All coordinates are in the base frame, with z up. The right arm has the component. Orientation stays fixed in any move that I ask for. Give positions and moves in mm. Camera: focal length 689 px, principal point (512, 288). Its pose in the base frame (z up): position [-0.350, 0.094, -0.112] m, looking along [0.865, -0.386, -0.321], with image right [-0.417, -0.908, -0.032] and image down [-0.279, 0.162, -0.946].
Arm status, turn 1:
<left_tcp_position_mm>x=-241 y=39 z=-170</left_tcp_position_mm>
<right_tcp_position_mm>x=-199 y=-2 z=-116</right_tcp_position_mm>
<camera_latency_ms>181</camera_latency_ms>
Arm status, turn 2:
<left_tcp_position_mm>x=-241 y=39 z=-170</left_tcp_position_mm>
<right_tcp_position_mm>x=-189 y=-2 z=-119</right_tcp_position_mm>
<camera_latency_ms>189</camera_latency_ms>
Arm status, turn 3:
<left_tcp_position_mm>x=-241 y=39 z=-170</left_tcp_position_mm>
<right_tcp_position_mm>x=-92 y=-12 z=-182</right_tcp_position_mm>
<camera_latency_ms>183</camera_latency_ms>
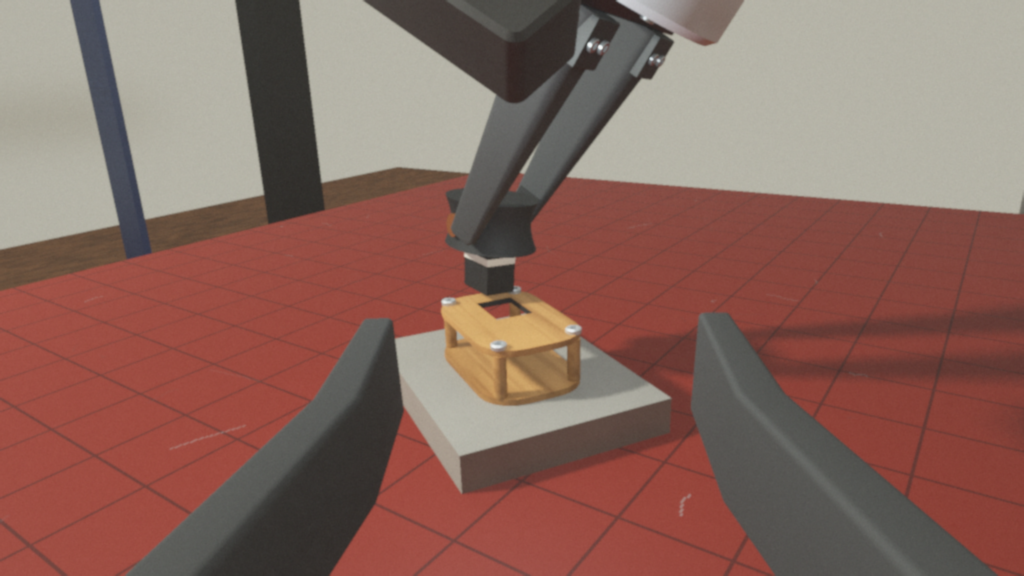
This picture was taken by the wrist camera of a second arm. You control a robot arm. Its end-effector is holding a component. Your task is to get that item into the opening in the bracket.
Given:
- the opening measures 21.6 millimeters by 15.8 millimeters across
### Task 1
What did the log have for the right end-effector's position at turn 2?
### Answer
x=-189 y=-2 z=-119
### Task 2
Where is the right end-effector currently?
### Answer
x=-92 y=-12 z=-182
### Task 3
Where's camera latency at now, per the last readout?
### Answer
183 ms
